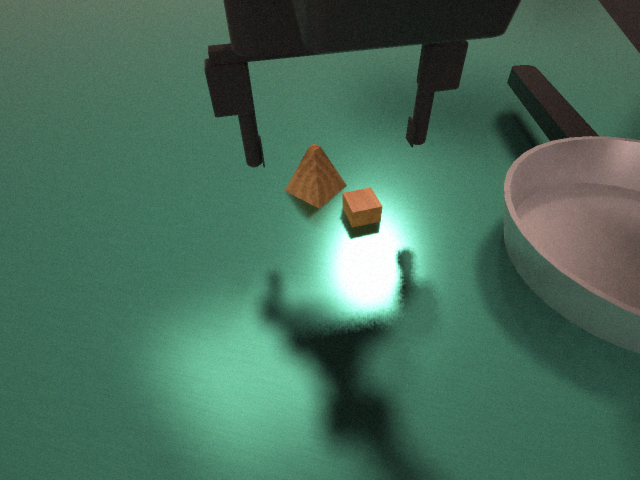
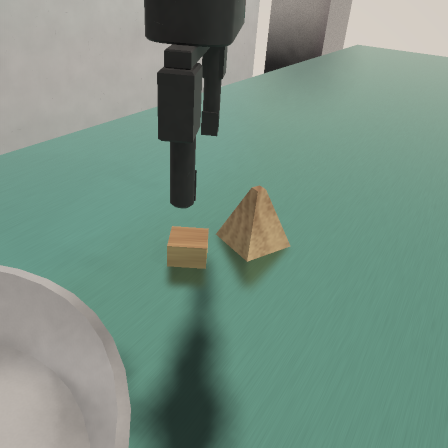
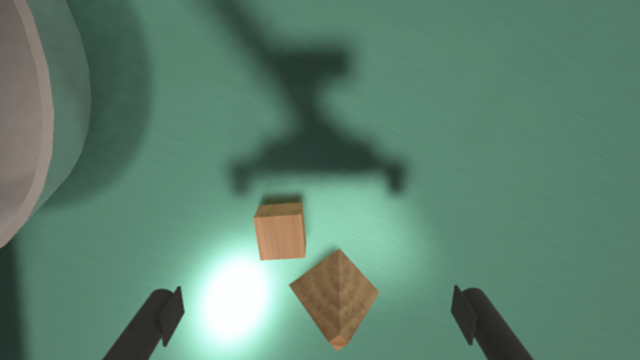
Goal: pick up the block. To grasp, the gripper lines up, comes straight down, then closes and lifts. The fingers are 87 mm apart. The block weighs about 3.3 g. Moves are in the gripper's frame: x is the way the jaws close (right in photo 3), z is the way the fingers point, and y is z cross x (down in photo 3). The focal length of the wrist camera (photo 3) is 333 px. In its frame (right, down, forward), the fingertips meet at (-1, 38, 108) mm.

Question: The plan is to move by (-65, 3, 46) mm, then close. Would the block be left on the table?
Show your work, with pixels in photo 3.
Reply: Open fingertips: (80, 237) and (271, 237)
Their height above the table: 4 mm
Way in: a finger hits the block at (270, 257).
Answer: Yes.

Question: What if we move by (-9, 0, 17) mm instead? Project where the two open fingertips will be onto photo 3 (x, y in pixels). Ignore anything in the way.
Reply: (176, 269) and (411, 269)

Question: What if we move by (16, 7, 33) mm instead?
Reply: (254, 262) and (458, 261)
